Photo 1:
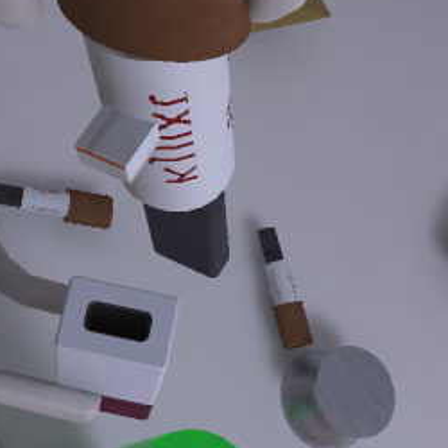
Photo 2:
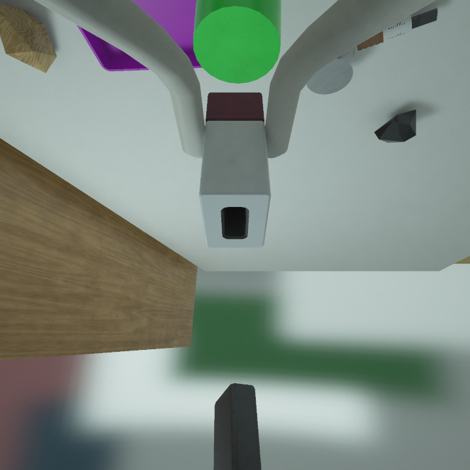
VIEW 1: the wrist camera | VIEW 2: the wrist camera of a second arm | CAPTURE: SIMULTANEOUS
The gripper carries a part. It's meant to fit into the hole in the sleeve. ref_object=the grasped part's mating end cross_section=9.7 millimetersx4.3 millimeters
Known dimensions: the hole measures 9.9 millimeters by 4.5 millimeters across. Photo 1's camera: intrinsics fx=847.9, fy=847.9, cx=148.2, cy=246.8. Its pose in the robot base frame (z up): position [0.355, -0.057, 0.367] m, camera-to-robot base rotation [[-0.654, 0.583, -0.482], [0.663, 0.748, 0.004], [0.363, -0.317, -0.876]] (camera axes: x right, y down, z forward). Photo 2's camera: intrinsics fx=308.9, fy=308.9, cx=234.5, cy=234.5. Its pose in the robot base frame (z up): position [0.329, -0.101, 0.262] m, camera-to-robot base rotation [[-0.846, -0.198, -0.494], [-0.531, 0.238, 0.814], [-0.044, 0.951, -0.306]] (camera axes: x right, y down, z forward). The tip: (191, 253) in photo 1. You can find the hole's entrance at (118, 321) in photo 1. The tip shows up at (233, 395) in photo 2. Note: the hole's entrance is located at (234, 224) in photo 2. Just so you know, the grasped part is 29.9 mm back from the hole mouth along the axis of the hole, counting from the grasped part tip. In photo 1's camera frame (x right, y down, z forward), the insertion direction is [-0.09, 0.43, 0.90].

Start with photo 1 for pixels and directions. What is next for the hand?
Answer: Swing the part's tail end 13° right, pivoting on its tip. Roll it 20° counterclockwise, as seen from its tail end. Shift the part 8.0 mm left. Then slide it straight in.
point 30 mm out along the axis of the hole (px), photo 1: (132, 239)
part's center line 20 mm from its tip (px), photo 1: (176, 164)
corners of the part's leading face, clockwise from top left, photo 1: (169, 228), (230, 255), (215, 280), (153, 252)
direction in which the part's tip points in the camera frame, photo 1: [0.13, 0.50, 0.86]
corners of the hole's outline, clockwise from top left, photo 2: (223, 208), (246, 208), (245, 238), (224, 238)
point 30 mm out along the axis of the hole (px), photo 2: (234, 388)
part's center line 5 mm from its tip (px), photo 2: (234, 428)
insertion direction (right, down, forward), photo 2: [0.00, -0.82, 0.57]
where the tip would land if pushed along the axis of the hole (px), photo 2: (234, 245)
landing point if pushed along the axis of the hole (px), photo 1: (166, 332)
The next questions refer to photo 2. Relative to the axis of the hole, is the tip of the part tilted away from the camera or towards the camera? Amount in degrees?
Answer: 13° away
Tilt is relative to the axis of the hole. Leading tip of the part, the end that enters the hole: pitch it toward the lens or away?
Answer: Toward the lens
